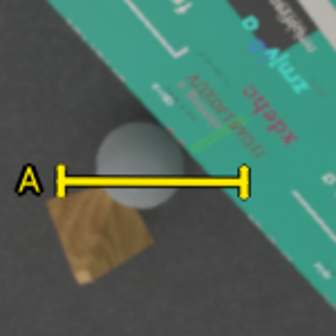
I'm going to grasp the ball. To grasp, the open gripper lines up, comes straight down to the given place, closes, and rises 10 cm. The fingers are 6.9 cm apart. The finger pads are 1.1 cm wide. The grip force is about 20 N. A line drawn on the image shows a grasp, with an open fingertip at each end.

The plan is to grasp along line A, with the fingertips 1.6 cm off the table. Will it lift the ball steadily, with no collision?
Yes.
